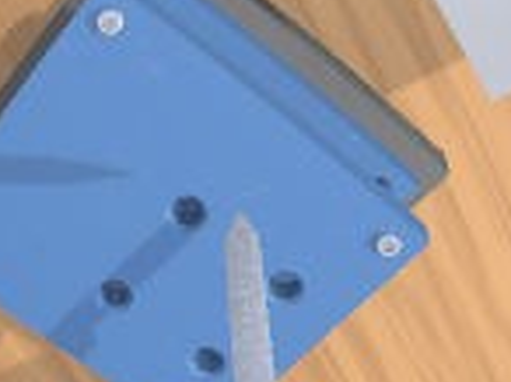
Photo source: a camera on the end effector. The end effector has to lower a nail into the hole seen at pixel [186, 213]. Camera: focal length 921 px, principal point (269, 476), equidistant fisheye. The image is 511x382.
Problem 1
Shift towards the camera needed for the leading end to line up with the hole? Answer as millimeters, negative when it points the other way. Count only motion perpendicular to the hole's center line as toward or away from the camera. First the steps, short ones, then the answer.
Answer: Leading end at (239, 214), hole at (186, 213)
Gap along the axis ≈ 11.2 mm
Pushed straight in, it lands at (244, 187)
Its miss has a component of 39.5 px closer to the camera
Scale that way ≈ 4.95 px/mm
Offset = 39.5 / 4.95 = 8.0 mm
Answer: -8.0

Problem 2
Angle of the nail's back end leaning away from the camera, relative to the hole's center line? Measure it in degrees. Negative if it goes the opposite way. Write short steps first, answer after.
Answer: Leading end at (239, 214)
30 mm back along its center line: (249, 324)
If it were straight, that would be at (221, 305)
The difference has a component of 14.1 px farther from the camera
At about 5.95 px/mm, that's 14.1 / 5.95 = 2.4 mm
Its back end leans asin(2.4 / 30) = 5° that way, so its leading end points closer to the camera
Answer: 5

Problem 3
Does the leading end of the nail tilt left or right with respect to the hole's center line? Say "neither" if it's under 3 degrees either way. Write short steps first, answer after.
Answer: Leading end at (239, 214)
30 mm back along its center line: (249, 324)
If it were straight, that would be at (221, 305)
The difference has a component of 32.1 px right
At about 7.02 px/mm, that's 32.1 / 7.02 = 4.6 mm
Its back end leans asin(4.6 / 30) = 9° that way, so its leading end points left
Answer: Left
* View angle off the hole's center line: 27 degrees
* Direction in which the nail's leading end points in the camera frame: [-0.07, -0.75, 0.66]
